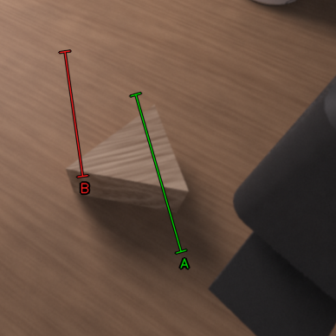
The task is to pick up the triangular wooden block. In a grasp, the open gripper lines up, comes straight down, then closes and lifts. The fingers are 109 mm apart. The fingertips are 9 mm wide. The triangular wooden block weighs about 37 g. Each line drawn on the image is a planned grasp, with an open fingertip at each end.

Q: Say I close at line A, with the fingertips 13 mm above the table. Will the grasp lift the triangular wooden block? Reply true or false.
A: true
